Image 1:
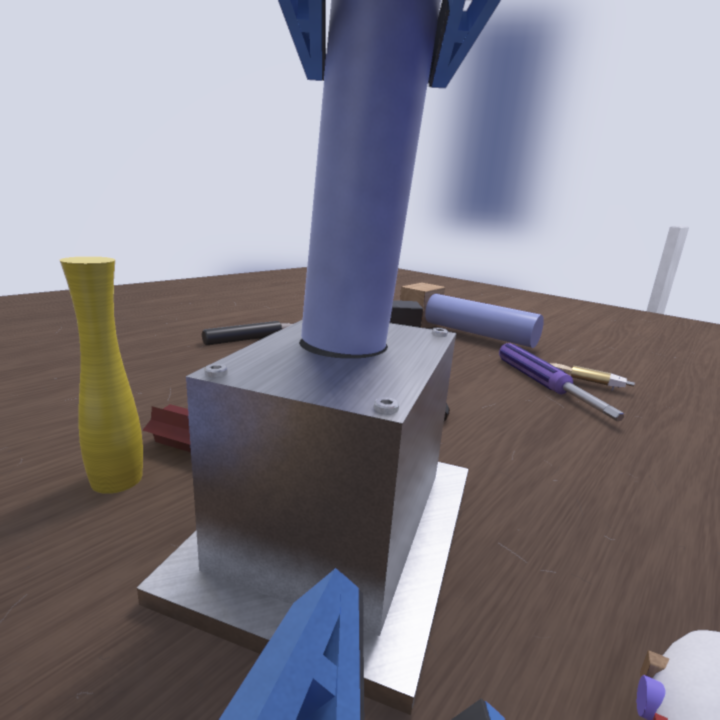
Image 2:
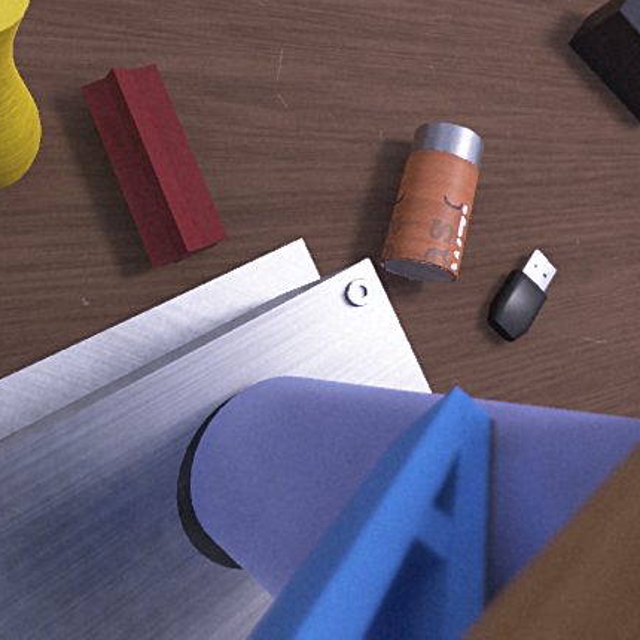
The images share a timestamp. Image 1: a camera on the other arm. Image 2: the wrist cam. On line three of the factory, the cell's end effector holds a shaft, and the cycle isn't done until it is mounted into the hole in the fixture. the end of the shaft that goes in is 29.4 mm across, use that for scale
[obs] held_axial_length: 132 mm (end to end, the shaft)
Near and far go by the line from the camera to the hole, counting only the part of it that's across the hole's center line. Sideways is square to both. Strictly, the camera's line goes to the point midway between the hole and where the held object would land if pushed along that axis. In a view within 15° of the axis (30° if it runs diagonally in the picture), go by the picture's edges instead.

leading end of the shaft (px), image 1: (343, 338)
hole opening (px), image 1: (343, 343)
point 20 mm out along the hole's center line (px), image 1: (346, 285)
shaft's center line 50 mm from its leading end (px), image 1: (362, 185)
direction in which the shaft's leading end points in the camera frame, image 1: [-0.13, 0.93, 0.36]
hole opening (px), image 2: (267, 470)
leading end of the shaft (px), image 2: (277, 461)
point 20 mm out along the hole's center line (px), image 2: (302, 481)
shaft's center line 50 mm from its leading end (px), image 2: (401, 516)
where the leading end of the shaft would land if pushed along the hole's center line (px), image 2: (275, 460)
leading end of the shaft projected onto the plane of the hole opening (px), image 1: (343, 342)

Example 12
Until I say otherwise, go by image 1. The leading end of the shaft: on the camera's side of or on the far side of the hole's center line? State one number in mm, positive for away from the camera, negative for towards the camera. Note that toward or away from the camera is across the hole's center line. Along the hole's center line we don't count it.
2.0

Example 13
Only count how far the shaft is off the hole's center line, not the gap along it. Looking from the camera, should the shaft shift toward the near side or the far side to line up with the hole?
Near side

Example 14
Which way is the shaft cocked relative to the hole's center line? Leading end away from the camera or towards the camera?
away

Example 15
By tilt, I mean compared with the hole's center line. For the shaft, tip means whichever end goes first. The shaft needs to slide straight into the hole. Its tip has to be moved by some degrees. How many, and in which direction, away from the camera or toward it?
2 degrees, toward the camera.

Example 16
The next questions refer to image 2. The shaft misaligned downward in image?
No

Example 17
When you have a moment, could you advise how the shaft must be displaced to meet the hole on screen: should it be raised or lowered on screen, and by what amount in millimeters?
Lowered, 1.9 mm
